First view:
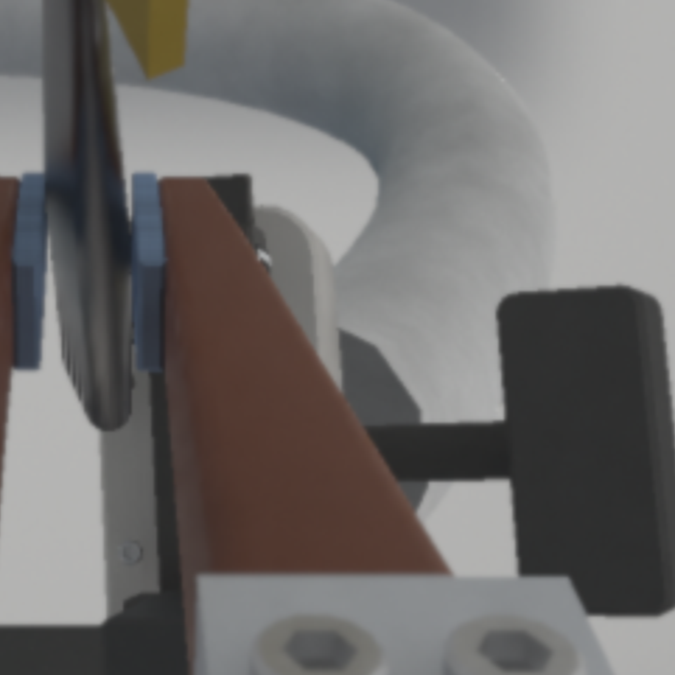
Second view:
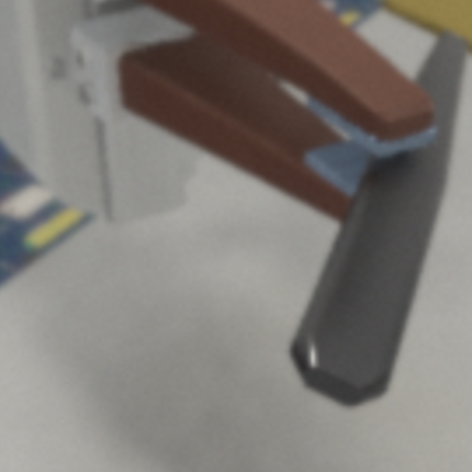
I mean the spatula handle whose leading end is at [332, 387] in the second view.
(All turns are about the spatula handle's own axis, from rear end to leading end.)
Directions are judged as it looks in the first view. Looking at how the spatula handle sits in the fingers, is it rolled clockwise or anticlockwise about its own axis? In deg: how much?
Anticlockwise, 24°

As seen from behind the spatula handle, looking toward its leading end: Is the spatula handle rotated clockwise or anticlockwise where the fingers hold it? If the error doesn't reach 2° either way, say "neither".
Anticlockwise

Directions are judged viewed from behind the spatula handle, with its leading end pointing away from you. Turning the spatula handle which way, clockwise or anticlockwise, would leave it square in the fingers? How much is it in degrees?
Clockwise, 24°
